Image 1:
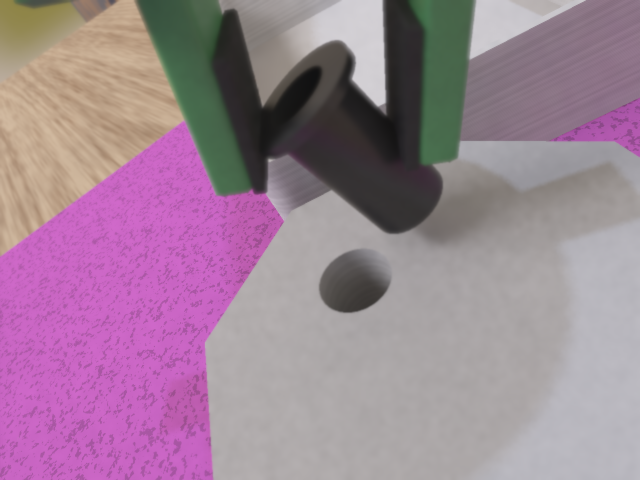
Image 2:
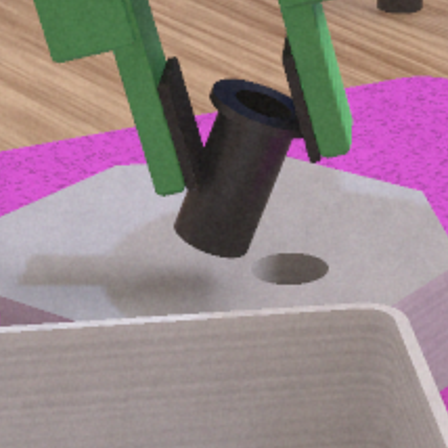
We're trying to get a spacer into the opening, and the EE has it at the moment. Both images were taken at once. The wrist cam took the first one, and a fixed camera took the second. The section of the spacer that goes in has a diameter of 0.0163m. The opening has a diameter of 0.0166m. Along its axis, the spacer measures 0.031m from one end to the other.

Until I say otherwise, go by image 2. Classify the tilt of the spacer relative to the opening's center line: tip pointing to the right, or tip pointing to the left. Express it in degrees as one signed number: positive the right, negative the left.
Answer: -21
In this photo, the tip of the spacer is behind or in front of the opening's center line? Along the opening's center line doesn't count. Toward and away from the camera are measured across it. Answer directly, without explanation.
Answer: in front
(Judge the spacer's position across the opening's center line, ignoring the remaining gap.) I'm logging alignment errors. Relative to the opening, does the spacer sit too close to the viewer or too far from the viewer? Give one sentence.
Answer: It sits too close to the viewer.
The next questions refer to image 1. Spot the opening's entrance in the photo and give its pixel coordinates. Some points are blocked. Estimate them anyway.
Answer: (354, 279)
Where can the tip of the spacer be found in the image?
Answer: (407, 199)
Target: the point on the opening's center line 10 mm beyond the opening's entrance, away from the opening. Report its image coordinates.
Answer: (337, 251)
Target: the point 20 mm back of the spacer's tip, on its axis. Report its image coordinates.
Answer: (342, 138)
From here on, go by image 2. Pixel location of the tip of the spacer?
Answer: (211, 237)
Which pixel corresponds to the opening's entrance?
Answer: (289, 268)
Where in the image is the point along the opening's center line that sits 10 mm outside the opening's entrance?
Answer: (289, 225)
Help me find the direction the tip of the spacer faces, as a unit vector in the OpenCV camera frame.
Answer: [-0.38, 0.88, 0.28]
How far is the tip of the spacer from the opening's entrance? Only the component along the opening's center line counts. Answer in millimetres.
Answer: 10.3 mm
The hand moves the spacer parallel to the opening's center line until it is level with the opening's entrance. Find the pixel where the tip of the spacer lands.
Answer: (211, 282)
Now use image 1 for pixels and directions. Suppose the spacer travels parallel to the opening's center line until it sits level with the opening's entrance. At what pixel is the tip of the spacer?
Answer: (418, 231)
